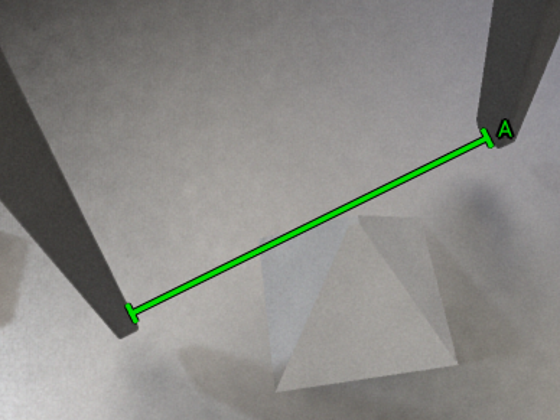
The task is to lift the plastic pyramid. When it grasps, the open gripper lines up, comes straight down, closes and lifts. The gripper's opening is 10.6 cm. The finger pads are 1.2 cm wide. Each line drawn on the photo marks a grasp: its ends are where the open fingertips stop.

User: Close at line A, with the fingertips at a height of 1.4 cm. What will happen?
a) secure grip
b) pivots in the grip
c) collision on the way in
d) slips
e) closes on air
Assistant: d
